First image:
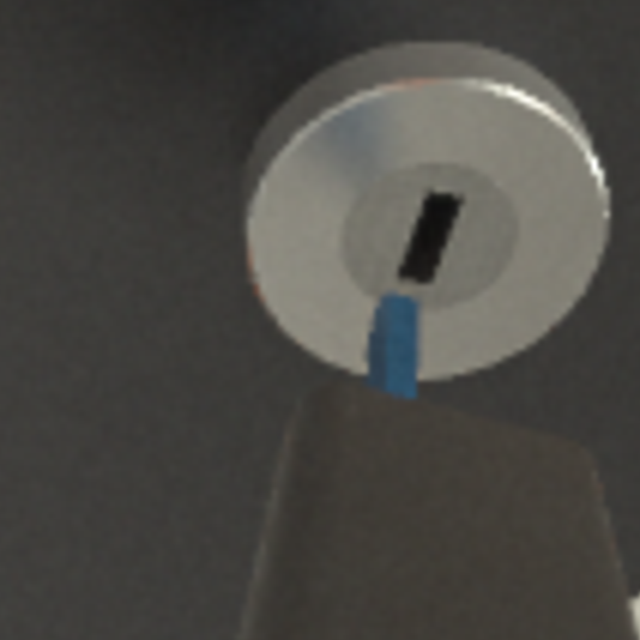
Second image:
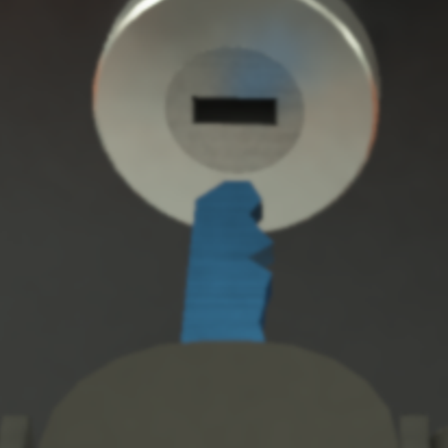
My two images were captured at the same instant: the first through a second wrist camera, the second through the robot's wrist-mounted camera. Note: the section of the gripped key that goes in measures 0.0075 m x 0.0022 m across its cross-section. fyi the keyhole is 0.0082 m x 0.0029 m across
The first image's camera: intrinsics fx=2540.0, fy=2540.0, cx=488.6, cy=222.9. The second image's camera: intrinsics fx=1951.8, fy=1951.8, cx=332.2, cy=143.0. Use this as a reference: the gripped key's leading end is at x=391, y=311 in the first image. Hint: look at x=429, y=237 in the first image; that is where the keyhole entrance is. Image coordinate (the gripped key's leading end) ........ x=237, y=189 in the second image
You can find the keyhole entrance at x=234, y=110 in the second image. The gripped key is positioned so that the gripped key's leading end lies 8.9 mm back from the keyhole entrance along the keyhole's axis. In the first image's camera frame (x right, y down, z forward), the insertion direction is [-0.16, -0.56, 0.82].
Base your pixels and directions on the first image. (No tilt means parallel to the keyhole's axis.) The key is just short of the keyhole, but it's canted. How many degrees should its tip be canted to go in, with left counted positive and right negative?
+9°
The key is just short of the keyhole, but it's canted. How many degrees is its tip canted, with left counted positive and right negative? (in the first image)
-9°
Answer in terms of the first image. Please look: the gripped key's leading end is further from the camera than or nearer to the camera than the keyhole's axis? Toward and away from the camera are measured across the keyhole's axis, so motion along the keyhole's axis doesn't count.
Nearer
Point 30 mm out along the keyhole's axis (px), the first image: x=493, y=496
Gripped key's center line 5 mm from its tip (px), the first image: x=389, y=353
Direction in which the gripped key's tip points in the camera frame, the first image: [0.00, -0.57, 0.82]
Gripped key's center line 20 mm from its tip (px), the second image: x=228, y=329
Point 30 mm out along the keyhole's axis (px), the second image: x=198, y=265
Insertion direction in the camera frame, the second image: [0.05, -0.44, 0.90]
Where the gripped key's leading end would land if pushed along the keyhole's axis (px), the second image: x=246, y=147
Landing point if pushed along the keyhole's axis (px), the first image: x=376, y=241
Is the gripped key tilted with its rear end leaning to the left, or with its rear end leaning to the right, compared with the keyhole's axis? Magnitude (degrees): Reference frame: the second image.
5° right
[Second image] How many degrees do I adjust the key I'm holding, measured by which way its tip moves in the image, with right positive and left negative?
5°
